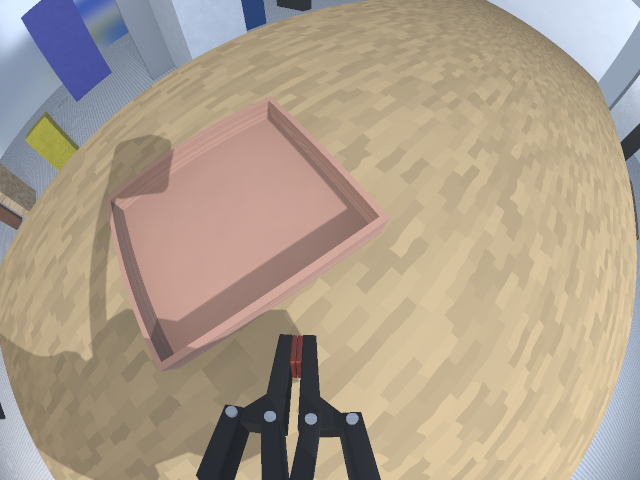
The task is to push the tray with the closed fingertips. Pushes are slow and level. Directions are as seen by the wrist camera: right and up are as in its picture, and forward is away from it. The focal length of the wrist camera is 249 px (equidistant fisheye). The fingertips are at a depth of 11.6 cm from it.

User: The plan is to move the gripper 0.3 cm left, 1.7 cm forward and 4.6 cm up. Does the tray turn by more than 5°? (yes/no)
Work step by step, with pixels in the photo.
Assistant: The push goes from (298, 344) to (294, 251).
In the photo, it goes mostly up.
The center of mass is at (222, 214). Projected to the push's height, it's at (218, 210).
The push's line passes right of the center of mass.
Pushing up, right of the center of mass, turns it counterclockwise.
Answer: yes
